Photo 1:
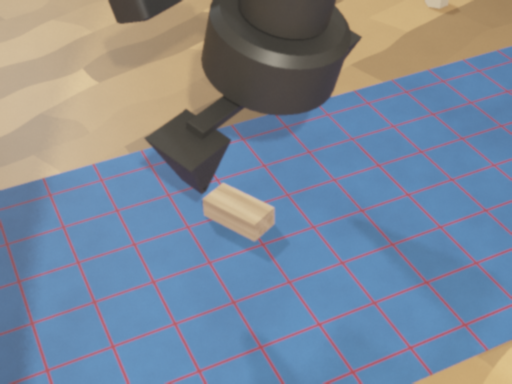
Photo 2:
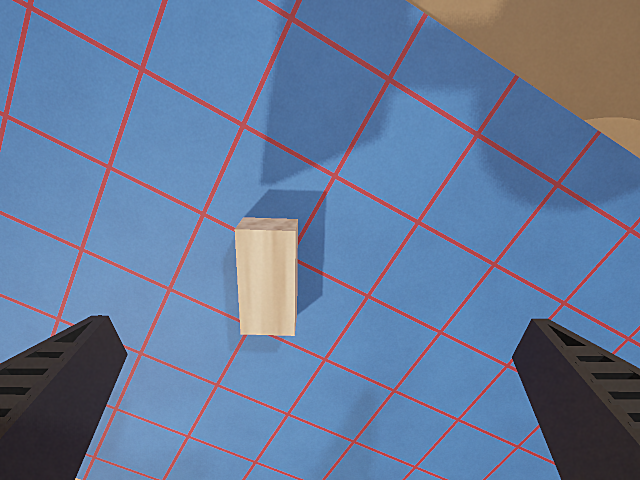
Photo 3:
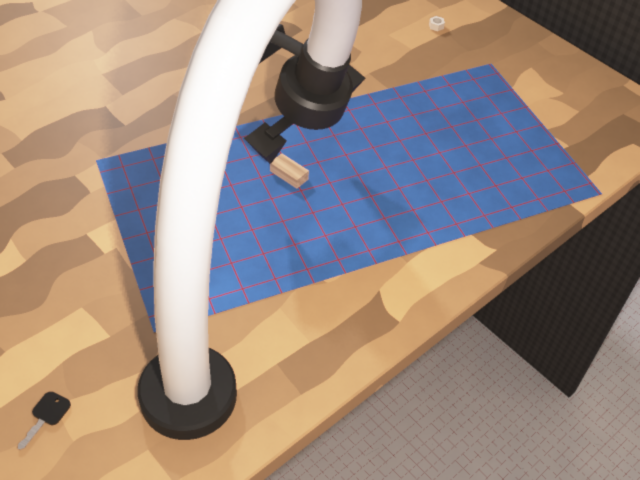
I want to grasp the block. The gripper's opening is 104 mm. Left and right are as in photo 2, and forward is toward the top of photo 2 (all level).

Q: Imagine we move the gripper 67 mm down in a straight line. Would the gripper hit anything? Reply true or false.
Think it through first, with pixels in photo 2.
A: Path of the gripper's tip: [319, 337] to [320, 244]
Height above the table: 50 mm to -17 mm
After 49 mm, a finger hits the table at [456, 277].
Answer: true
